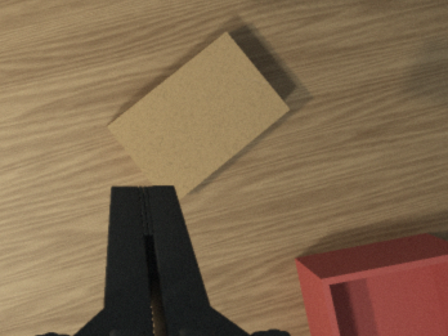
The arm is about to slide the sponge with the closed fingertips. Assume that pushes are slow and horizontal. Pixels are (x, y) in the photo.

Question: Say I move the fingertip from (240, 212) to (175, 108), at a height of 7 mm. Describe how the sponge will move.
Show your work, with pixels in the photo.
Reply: In the photo, it goes mostly up.
The center of mass is at (194, 117).
The push's line passes left of the center of mass.
Pushing up, left of the center of mass, turns it clockwise.
Answer: It slides, and turns clockwise by about 35° (seen from above).
